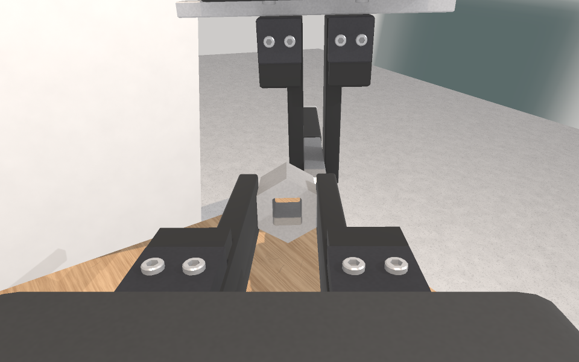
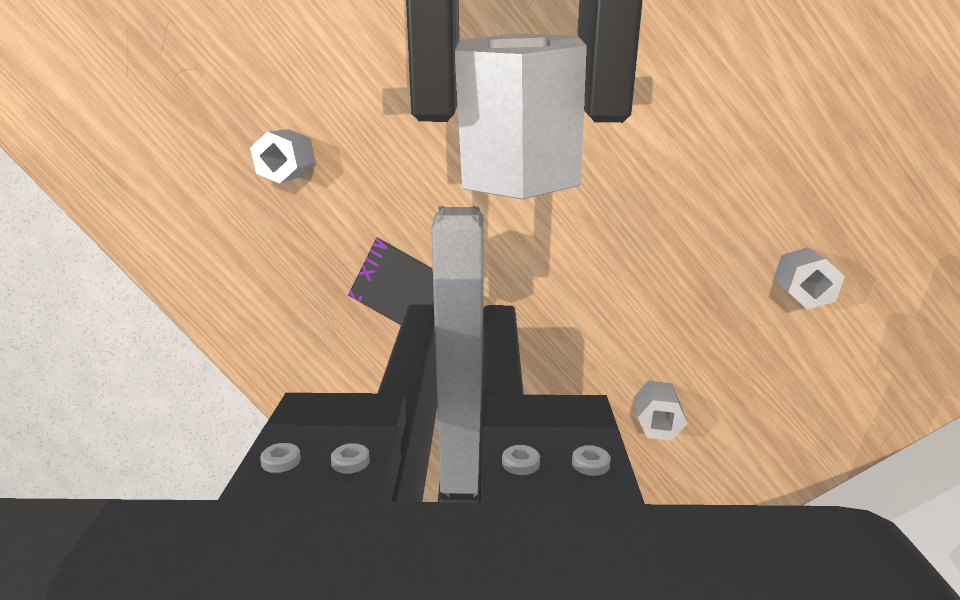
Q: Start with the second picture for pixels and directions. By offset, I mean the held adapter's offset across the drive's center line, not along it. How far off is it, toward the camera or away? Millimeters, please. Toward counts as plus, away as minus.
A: +3.0 mm
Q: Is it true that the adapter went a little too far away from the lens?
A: No
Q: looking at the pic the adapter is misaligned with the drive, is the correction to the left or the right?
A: to the left
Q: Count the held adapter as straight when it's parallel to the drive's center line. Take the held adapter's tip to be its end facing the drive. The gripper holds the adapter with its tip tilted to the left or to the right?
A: The tip is tilted to the right.
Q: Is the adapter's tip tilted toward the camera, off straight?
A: No.
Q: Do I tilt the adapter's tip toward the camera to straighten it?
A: Yes.
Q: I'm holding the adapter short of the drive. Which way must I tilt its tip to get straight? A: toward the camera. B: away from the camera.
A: A
